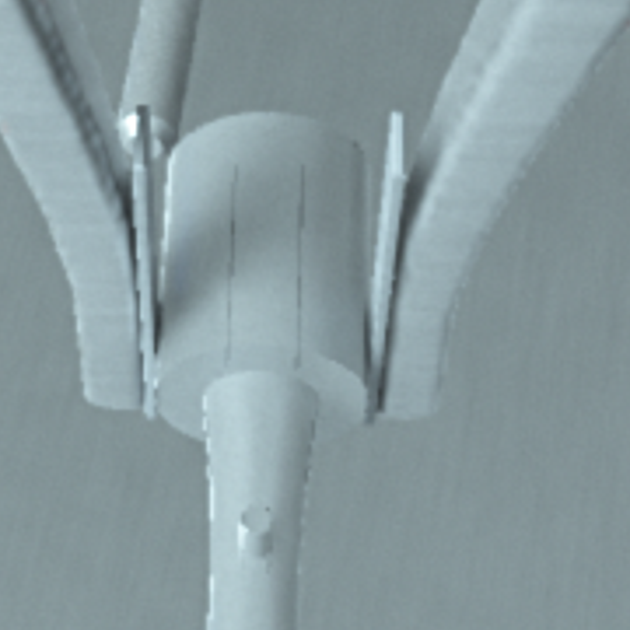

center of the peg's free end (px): (144, 147)
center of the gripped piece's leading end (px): (268, 170)
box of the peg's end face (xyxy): [126, 134, 162, 159]
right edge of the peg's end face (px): (162, 149)
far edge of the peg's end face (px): (142, 159)
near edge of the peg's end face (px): (146, 134)
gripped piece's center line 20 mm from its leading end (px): (262, 373)
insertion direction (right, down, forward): [0.13, -0.75, 0.65]
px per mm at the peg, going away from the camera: 8.1
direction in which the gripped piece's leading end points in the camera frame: [0.05, -0.84, 0.53]
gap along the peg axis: 1.5 mm
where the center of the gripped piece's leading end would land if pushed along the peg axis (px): (270, 158)
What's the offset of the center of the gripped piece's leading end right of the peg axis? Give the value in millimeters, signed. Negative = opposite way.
10.8
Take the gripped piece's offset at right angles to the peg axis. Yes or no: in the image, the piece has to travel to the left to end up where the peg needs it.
Yes
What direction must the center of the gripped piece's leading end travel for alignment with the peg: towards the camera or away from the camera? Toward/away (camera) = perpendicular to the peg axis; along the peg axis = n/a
away
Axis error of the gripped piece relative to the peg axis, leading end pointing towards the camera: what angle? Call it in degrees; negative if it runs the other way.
8
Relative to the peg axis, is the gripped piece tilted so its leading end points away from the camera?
no
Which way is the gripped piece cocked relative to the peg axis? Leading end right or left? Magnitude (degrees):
5° left
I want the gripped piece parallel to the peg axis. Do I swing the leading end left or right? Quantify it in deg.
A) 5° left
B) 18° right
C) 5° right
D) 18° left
C
